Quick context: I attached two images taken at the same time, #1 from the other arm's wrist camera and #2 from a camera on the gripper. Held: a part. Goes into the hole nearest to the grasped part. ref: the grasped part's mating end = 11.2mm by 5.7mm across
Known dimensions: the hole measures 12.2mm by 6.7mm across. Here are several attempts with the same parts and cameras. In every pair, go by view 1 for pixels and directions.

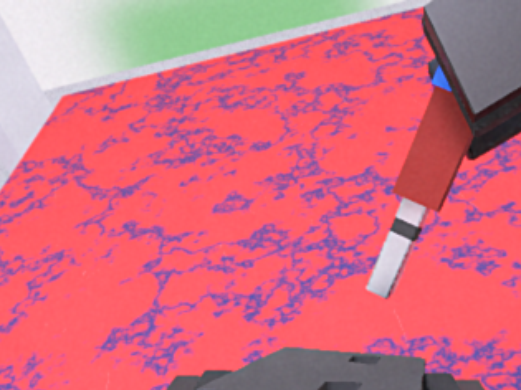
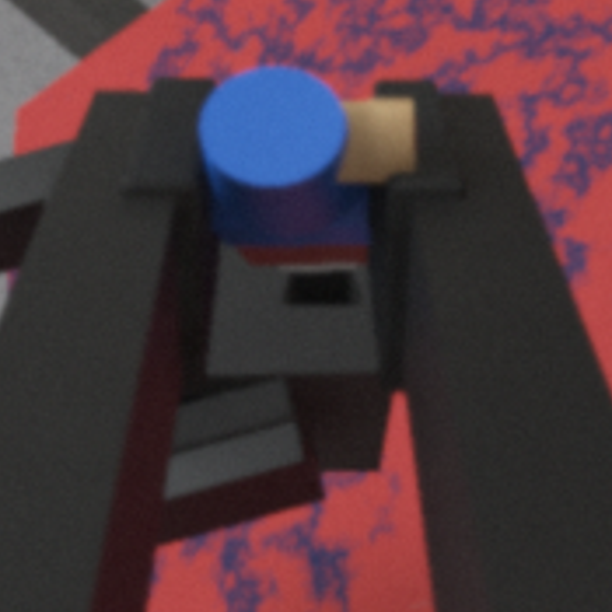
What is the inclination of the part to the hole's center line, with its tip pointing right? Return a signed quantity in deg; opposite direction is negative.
-19

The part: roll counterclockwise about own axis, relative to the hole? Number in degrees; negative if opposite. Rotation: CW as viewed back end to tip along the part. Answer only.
-1

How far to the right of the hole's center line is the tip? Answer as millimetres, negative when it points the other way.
+2.4

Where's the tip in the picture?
(379, 291)

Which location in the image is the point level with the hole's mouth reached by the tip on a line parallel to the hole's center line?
(374, 360)

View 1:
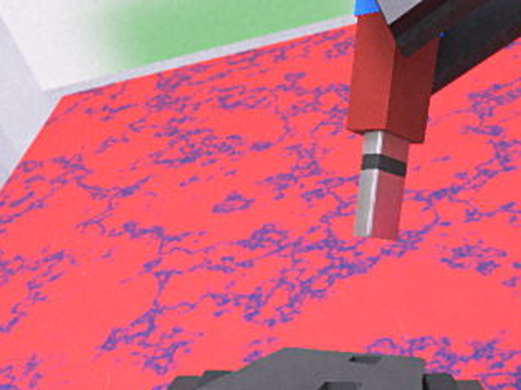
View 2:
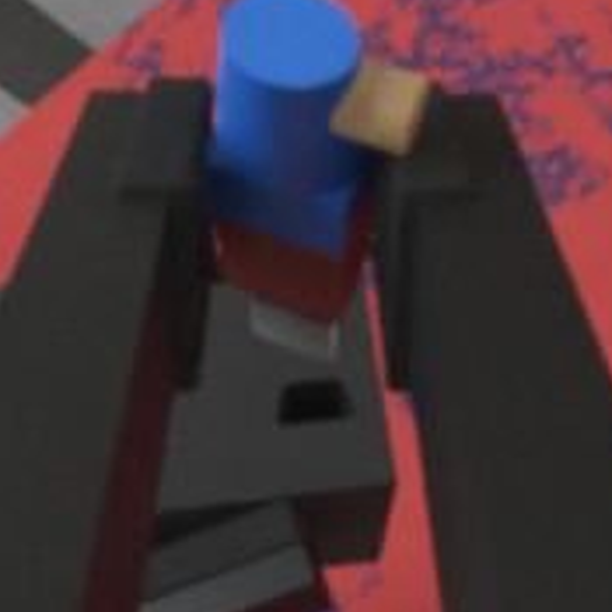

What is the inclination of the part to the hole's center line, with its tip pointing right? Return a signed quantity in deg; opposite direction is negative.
-3

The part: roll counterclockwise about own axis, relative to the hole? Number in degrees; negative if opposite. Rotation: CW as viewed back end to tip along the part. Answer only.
-29

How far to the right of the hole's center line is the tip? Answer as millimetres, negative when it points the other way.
+0.3

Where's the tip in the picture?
(373, 238)

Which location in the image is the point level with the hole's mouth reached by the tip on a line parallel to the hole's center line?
(365, 361)

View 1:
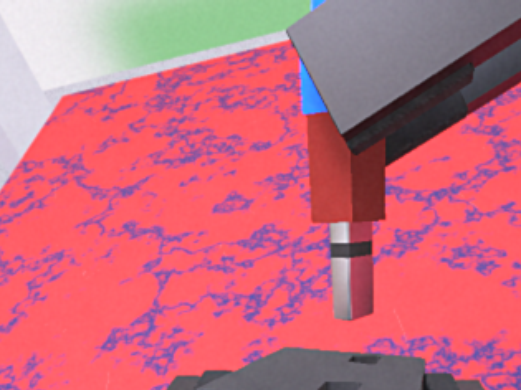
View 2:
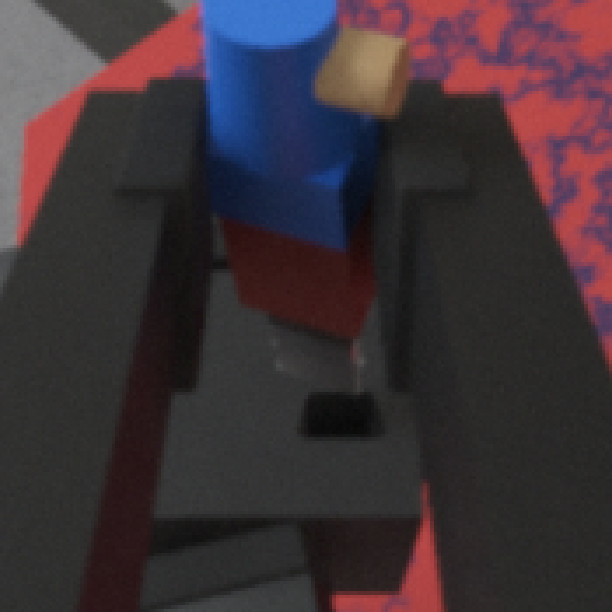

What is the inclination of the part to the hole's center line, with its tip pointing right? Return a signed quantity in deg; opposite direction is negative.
+5

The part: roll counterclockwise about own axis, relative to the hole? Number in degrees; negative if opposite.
-21

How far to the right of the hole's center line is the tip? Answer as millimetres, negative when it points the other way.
-3.3

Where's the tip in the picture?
(352, 316)

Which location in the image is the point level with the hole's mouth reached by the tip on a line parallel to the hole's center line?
(349, 360)
